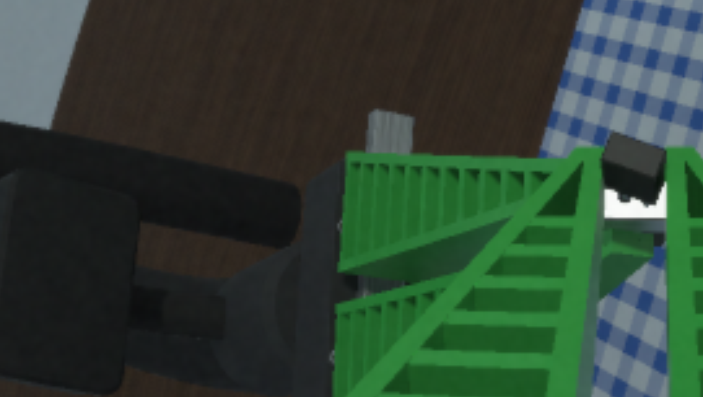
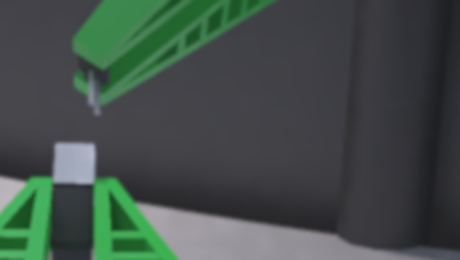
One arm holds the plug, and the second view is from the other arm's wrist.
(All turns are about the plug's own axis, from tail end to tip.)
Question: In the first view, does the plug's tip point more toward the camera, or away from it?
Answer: Away
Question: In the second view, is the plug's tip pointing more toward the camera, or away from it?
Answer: Toward
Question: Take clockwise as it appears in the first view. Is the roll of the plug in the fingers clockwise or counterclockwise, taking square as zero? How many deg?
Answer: 20.3 degrees clockwise
